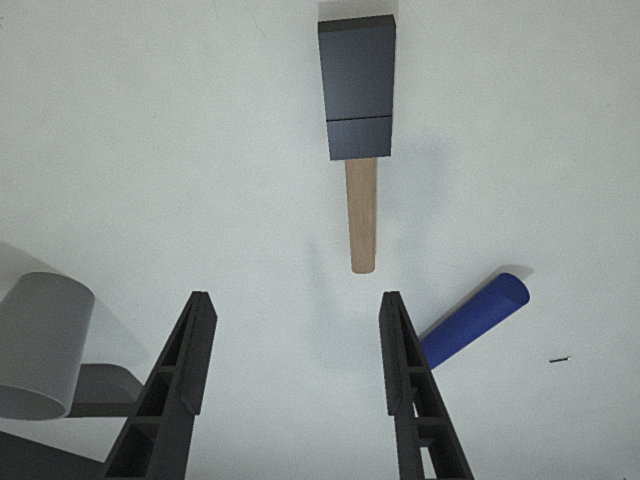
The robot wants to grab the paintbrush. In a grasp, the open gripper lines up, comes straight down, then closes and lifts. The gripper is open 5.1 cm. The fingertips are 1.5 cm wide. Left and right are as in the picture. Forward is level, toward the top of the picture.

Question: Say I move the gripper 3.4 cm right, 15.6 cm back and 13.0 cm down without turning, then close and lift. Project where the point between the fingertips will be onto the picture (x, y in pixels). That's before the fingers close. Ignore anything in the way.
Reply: (354, 265)

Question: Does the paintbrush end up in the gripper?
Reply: Yes.

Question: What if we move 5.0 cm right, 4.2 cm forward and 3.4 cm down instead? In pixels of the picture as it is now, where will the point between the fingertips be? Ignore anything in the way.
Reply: (474, 119)

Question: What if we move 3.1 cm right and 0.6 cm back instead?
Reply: (397, 314)
